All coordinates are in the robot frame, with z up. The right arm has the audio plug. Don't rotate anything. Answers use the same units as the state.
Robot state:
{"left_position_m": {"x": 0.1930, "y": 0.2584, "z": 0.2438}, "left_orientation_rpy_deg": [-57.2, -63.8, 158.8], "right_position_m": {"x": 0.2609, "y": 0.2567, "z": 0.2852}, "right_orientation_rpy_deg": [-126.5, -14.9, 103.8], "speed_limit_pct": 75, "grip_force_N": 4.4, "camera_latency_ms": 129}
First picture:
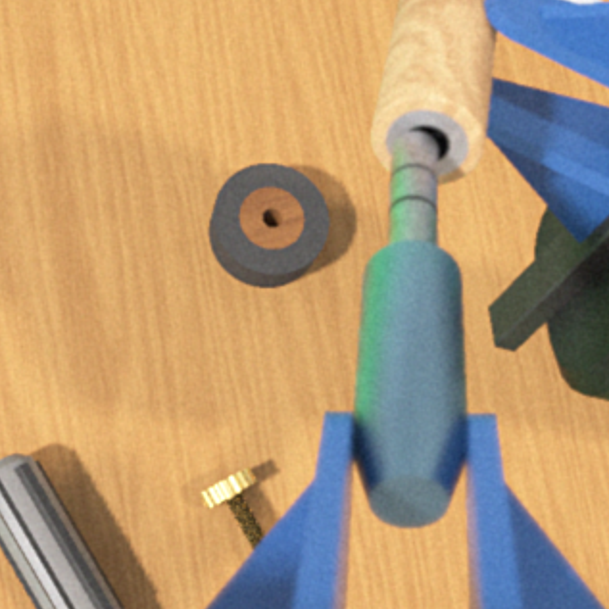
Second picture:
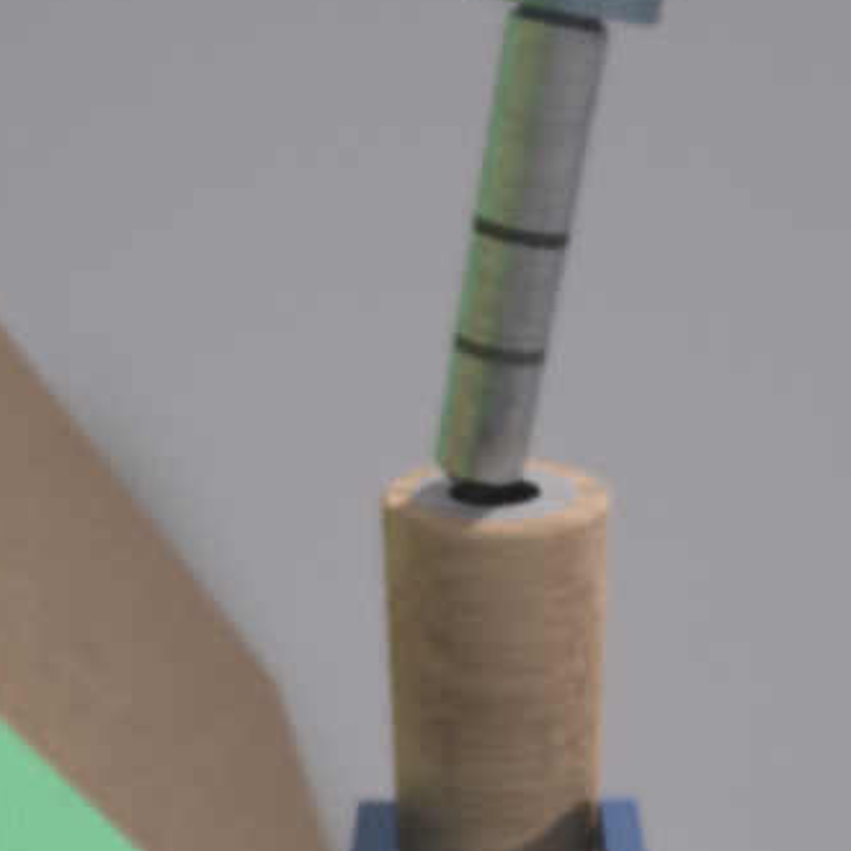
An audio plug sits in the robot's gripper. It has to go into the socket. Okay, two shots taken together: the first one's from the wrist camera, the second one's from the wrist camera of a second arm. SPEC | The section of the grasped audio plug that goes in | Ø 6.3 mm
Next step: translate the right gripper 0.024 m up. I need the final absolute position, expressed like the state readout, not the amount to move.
{"x": 0.2609, "y": 0.2567, "z": 0.3092}
